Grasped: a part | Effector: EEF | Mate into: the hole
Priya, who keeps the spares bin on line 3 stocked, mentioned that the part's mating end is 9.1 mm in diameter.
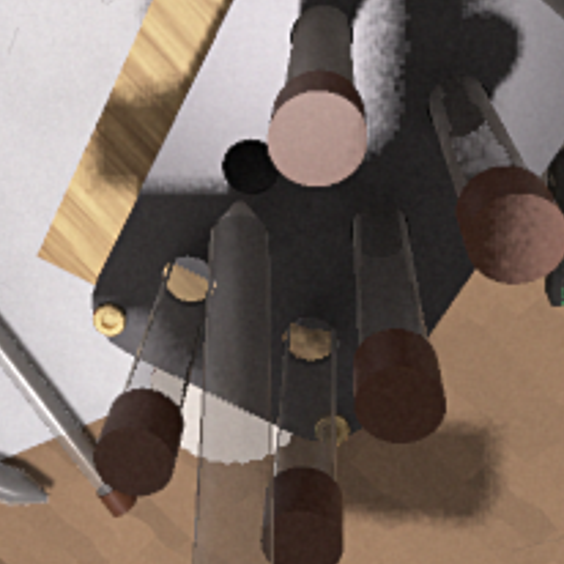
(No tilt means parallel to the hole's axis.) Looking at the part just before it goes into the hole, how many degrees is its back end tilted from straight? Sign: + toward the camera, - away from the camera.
-15°
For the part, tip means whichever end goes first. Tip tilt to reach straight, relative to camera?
15° away from the camera.
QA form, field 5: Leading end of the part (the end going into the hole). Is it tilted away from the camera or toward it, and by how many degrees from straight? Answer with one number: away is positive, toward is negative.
-15°
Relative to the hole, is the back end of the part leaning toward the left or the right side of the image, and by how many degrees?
Toward the right side, 7 degrees
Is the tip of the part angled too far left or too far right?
Too far left
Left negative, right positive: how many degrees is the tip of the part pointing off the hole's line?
-7°
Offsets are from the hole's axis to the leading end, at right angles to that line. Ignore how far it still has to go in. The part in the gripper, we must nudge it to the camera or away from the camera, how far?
To the camera, 3.0 mm.
